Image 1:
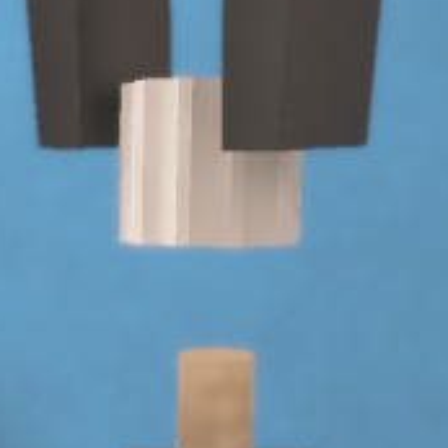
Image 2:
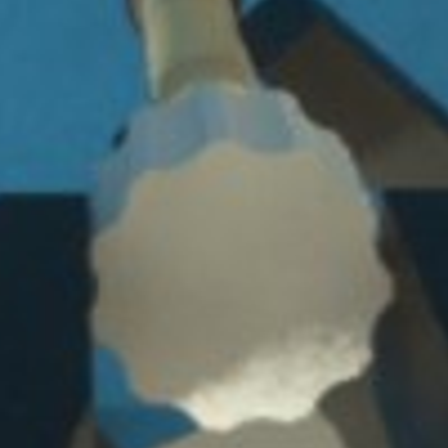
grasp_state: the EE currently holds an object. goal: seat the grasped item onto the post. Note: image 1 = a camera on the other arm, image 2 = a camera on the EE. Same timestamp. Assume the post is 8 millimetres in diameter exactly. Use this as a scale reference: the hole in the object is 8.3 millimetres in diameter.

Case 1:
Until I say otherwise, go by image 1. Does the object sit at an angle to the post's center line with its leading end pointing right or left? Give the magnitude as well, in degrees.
Left, 1°
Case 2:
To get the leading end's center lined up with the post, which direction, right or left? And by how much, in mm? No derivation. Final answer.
Right, 1 mm
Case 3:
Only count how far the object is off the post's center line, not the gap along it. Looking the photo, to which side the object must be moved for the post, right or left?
Right
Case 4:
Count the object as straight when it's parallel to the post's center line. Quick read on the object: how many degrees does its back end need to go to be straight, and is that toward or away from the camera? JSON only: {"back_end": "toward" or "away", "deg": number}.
{"back_end": "toward", "deg": 2}
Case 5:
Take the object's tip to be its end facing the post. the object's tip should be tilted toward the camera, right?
no
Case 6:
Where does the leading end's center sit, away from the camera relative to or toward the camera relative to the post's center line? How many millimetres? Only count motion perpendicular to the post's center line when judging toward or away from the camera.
Toward, 1 mm
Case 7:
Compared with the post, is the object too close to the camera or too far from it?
Too close
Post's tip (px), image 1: (216, 354)
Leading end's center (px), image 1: (207, 242)
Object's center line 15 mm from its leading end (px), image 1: (212, 88)
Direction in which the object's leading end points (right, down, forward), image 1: [-0.01, 0.98, 0.22]
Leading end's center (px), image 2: (224, 211)
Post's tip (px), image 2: (213, 134)
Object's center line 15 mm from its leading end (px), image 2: (238, 287)
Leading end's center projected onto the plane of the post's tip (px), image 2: (213, 158)
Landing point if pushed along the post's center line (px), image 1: (205, 357)
